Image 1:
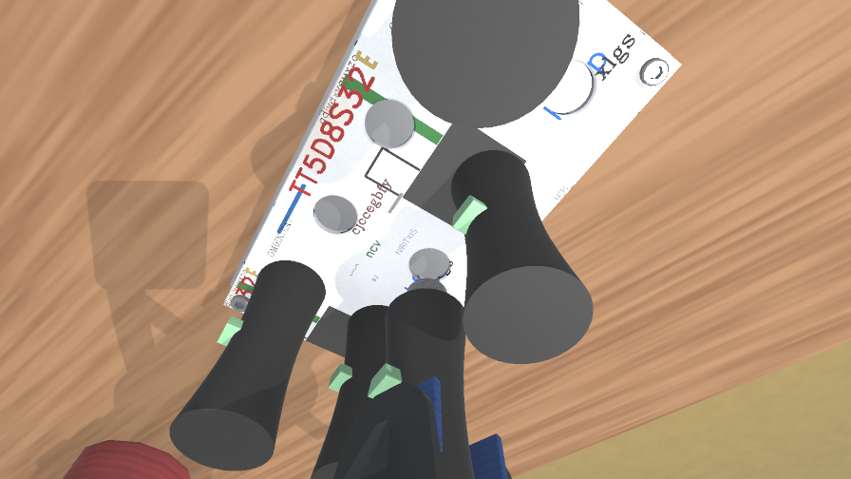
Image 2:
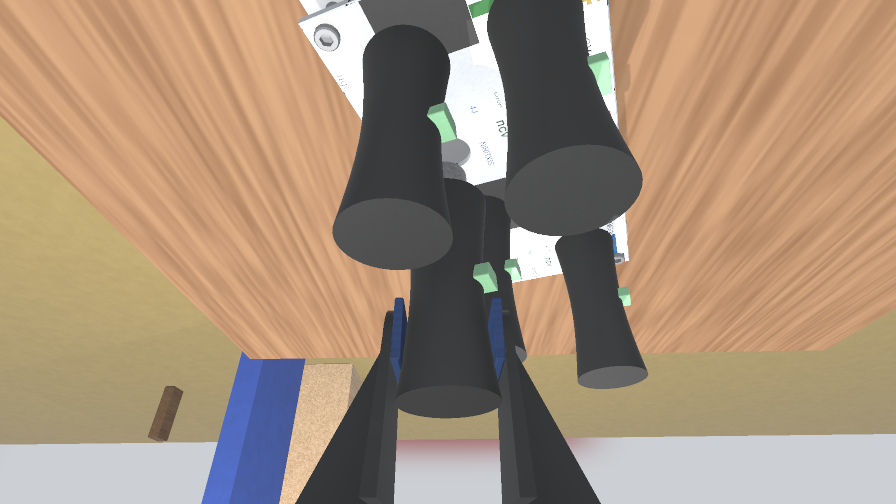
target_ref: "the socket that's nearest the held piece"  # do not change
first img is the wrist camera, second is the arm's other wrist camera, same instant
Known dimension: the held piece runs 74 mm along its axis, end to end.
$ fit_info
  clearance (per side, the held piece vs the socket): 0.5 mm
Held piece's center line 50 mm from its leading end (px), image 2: (447, 312)
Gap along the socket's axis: 1.2 cm
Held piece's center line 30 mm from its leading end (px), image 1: (424, 363)
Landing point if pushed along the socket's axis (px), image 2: (445, 150)
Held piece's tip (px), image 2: (445, 175)
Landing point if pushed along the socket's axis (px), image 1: (427, 272)
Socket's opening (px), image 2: (450, 154)
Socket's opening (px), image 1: (429, 266)
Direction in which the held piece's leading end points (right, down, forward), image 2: [-0.01, -0.82, 0.58]
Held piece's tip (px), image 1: (427, 293)
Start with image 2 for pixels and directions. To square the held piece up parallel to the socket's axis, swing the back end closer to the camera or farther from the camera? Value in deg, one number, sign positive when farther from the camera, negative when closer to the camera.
0.5
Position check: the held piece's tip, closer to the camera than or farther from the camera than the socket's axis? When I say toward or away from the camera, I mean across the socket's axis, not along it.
Closer
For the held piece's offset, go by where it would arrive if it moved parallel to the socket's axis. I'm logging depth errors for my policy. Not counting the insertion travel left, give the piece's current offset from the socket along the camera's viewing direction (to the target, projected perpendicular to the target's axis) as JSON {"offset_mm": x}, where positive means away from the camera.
{"offset_mm": -2}
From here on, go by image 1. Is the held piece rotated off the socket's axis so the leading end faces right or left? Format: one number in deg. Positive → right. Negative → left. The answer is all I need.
0.6
